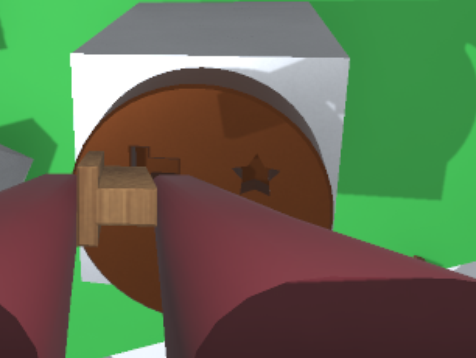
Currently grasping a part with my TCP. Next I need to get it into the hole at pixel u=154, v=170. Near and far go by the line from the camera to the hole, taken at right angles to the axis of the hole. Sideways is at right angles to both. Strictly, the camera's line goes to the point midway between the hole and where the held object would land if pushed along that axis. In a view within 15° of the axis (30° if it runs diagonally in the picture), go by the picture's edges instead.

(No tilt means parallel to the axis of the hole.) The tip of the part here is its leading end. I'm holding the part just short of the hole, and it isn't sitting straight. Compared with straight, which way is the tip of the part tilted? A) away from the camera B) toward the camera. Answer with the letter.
A
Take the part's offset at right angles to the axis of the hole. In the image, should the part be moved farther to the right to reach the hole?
Yes
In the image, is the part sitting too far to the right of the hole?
No
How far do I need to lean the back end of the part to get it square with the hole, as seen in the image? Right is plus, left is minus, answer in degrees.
-4°
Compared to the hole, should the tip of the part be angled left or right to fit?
Right.
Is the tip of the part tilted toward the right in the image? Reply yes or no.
no
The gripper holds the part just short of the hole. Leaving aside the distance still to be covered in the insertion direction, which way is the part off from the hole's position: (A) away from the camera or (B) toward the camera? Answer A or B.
B
